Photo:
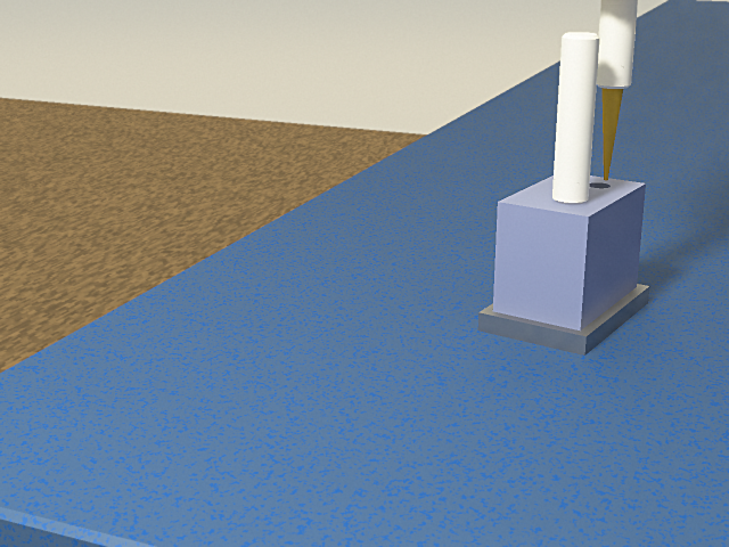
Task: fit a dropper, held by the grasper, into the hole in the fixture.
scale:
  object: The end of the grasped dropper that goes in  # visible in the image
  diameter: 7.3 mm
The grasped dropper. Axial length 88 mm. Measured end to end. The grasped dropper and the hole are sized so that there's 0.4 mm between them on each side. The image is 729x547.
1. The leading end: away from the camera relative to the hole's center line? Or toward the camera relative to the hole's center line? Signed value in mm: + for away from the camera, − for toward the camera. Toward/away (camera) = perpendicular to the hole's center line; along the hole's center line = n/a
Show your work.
Leading end at (605, 179), hole at (599, 185)
Gap along the axis ≈ 3.1 mm
Pushed straight in, it lands at (605, 188)
Its miss has a component of 2.6 px toward the camera
Scale that way ≈ 0.69 px/mm
Offset = 2.6 / 0.69 = 3.8 mm
Answer: -3.8
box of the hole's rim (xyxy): [587, 182, 610, 188]
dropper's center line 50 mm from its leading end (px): (616, 35)
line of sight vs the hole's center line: 76 deg
